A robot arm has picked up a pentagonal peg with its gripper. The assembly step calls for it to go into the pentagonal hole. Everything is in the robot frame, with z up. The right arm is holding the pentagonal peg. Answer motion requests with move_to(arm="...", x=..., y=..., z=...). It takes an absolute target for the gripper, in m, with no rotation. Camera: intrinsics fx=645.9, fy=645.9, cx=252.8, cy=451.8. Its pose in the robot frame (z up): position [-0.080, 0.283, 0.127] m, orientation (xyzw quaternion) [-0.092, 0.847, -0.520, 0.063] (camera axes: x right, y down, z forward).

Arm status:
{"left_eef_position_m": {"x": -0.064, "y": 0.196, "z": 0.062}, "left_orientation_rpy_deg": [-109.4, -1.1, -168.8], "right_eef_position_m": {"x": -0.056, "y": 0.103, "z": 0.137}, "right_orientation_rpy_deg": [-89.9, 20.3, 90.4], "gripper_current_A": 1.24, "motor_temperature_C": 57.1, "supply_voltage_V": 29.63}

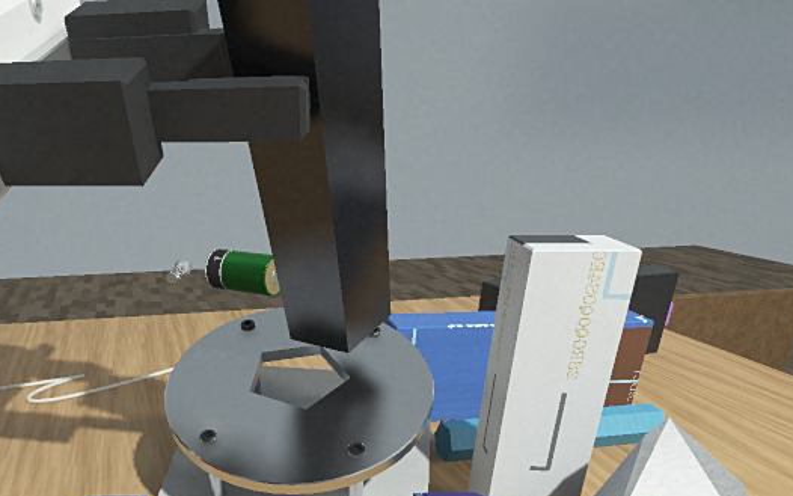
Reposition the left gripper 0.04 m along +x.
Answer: move_to(arm="left", x=-0.024, y=0.196, z=0.062)

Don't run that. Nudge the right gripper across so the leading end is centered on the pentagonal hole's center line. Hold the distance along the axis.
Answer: move_to(arm="right", x=-0.044, y=0.116, z=0.132)
